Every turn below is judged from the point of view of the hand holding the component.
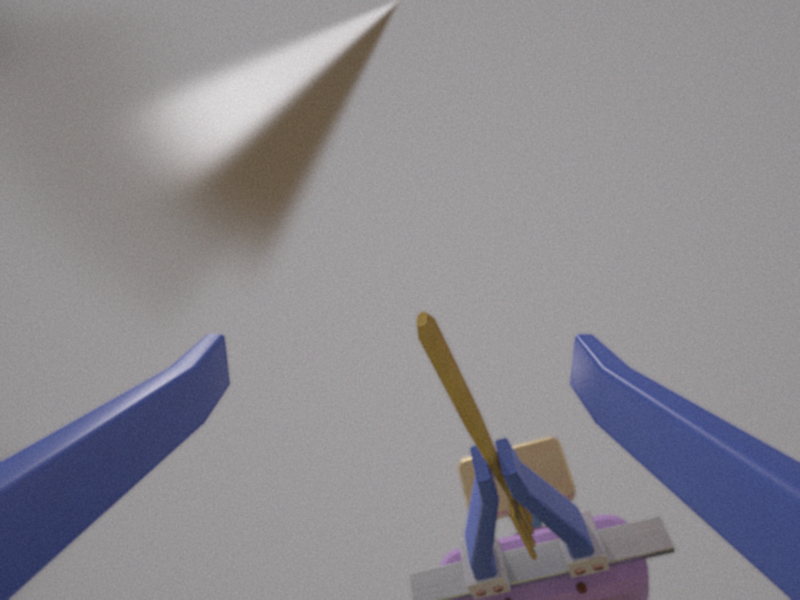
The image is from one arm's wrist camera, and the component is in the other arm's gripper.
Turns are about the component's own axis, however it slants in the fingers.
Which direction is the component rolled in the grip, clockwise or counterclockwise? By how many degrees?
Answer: 10° counterclockwise
